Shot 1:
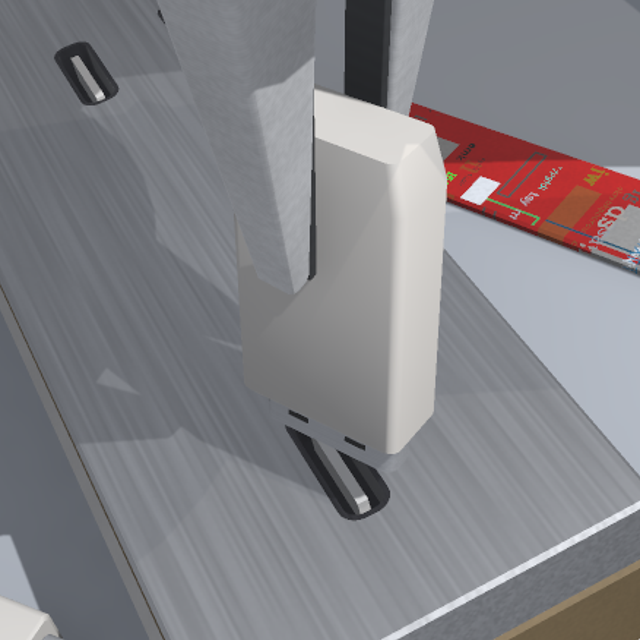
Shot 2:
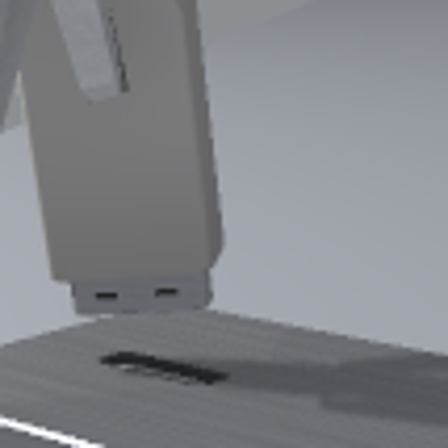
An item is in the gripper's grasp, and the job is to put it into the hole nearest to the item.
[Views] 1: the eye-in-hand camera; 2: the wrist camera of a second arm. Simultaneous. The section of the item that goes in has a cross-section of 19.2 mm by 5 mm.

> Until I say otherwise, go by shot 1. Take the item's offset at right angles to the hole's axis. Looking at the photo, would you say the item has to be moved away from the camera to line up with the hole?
Yes

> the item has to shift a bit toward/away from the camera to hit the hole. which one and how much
away, 3.3 mm

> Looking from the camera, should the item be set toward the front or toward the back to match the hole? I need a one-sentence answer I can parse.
It should be set toward the back.

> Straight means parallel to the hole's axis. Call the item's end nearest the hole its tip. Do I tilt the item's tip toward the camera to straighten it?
No.

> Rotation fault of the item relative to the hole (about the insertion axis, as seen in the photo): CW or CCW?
CCW

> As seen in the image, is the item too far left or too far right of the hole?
Too far right

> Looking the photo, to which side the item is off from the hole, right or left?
Right

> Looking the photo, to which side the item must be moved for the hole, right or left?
Left

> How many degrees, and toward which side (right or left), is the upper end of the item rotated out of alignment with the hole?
11.1° to the right

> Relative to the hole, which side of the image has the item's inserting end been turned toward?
Left
